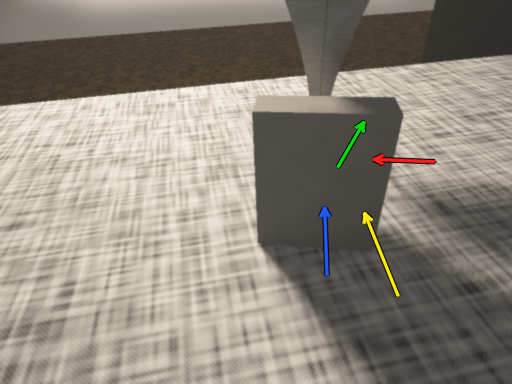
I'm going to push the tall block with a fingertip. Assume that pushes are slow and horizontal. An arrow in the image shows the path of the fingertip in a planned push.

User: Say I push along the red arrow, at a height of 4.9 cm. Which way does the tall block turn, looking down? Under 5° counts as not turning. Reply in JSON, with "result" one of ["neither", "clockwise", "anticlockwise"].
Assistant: {"result": "neither"}
